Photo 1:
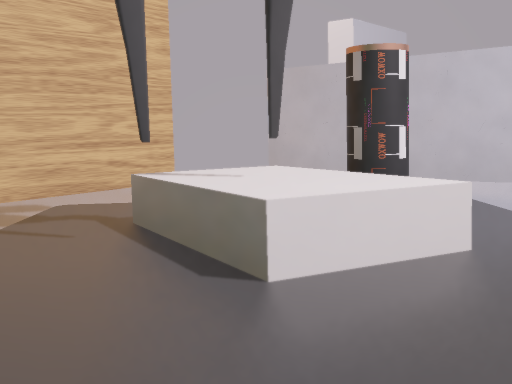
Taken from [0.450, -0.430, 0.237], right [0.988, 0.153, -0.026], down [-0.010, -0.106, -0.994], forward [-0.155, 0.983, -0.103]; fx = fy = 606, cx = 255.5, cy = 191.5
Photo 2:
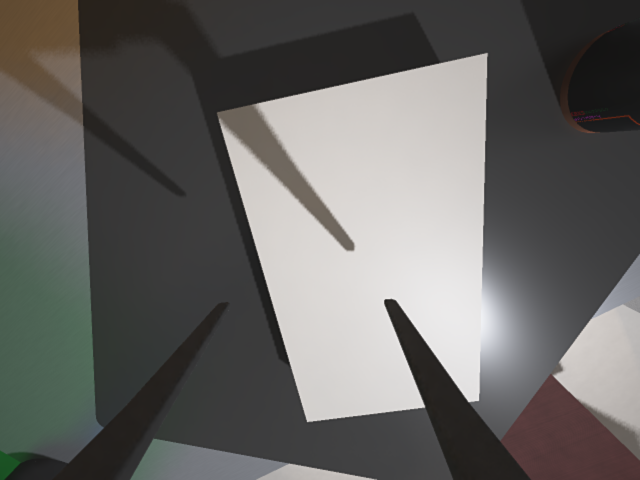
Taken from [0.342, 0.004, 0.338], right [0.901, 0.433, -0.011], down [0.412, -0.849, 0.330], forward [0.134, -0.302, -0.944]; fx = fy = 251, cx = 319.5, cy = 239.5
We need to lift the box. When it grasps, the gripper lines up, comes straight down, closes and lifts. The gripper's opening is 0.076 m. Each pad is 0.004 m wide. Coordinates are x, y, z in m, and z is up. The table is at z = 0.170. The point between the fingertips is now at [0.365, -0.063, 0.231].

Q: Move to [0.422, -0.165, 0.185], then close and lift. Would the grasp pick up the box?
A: No

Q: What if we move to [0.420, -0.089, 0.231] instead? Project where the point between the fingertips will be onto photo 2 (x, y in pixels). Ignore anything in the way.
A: [377, 377]

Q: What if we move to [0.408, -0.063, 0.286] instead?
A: [420, 456]

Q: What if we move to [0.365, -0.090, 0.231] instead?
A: [284, 343]

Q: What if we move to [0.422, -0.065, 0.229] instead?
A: [402, 344]

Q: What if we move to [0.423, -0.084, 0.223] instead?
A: [382, 361]

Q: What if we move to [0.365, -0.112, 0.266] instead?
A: [253, 439]

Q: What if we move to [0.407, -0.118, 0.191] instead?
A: [330, 352]
